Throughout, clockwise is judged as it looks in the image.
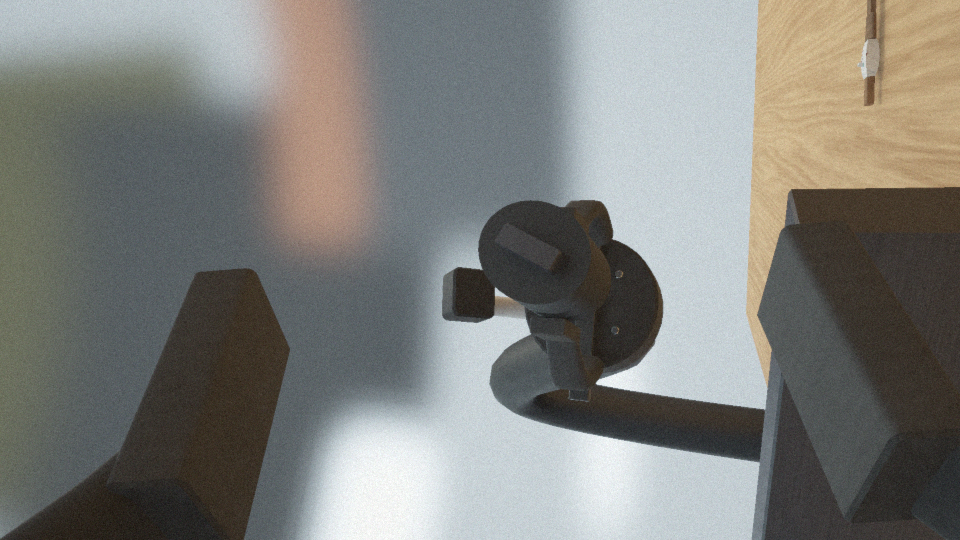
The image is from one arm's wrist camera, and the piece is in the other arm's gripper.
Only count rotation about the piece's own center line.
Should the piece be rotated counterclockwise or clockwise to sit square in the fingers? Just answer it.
counterclockwise

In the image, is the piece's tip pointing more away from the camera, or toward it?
toward
